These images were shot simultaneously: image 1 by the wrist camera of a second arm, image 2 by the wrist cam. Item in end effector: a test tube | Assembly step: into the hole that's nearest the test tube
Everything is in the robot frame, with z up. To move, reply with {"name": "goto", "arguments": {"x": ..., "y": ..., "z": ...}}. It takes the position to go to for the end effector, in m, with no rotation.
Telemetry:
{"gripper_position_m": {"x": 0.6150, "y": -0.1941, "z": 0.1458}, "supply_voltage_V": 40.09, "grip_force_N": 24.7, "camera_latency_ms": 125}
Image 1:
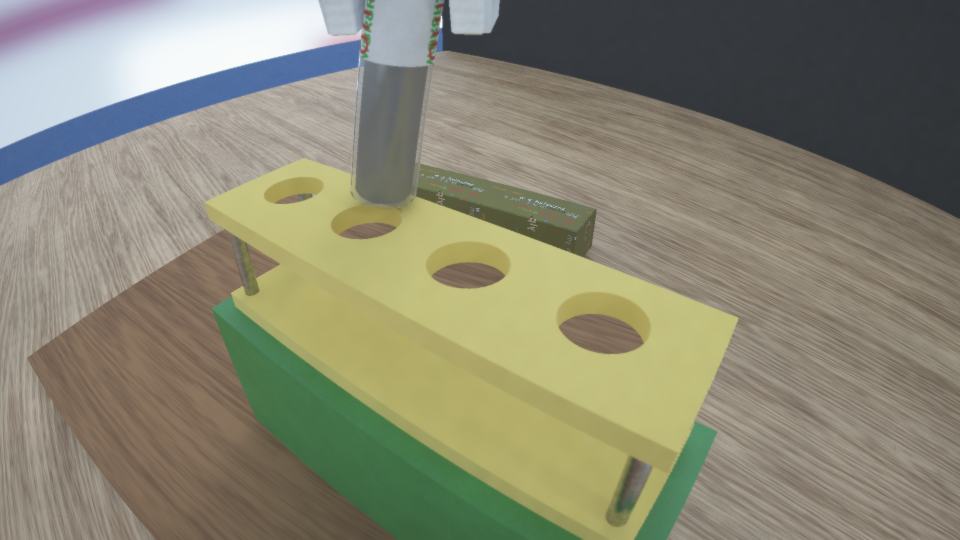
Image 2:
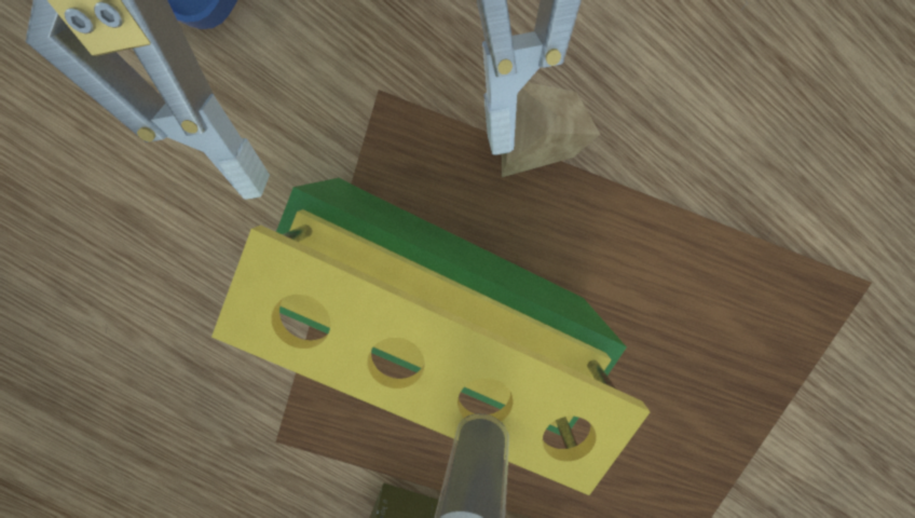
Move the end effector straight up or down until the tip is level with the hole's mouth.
{"name": "goto", "arguments": {"x": 0.6150, "y": -0.1941, "z": 0.1436}}
